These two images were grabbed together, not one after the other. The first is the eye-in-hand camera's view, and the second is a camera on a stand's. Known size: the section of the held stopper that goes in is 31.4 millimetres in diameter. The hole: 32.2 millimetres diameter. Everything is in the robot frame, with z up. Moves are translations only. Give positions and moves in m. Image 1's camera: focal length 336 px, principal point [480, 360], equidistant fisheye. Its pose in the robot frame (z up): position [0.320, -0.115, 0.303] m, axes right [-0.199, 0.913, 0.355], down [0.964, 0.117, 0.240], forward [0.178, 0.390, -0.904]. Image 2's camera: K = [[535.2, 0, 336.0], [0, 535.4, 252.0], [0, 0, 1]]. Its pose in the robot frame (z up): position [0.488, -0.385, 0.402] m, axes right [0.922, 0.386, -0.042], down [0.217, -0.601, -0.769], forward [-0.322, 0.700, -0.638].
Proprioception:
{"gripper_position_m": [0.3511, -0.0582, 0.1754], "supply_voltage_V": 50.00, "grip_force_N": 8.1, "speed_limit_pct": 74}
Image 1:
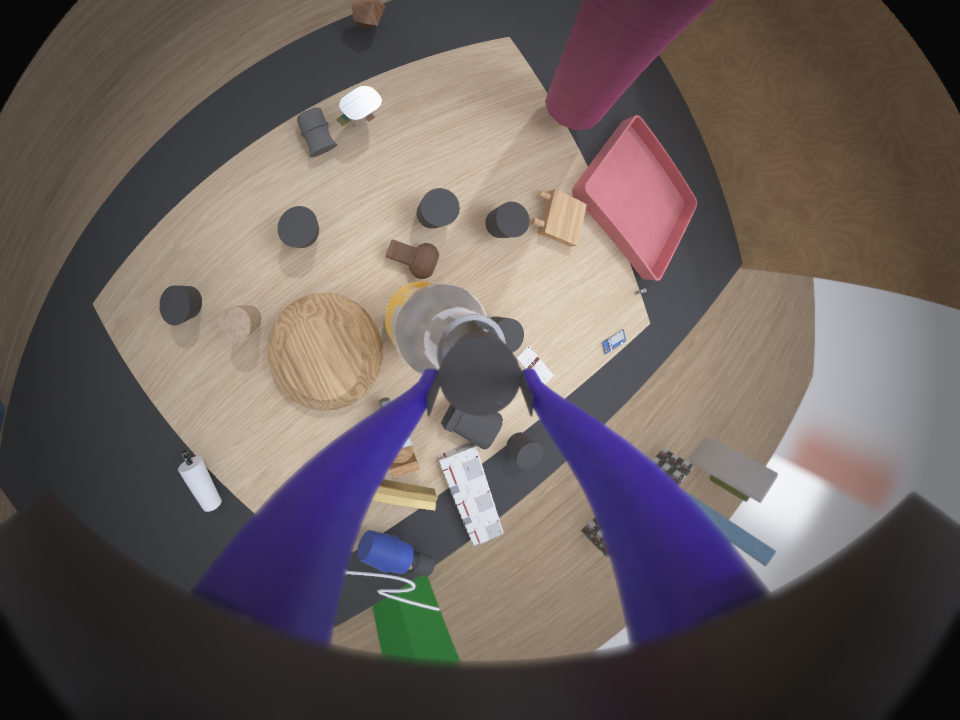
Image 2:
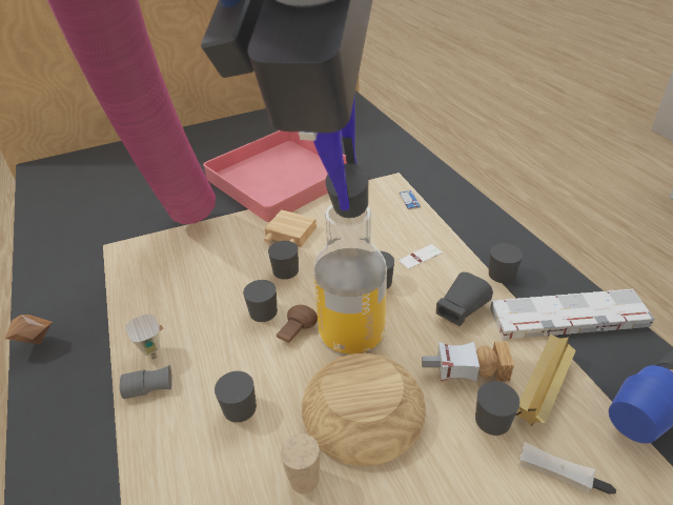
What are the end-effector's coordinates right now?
[0.3511, -0.0582, 0.1754]
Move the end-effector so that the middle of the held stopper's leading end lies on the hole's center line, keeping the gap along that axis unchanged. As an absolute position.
[0.3488, -0.0590, 0.1754]
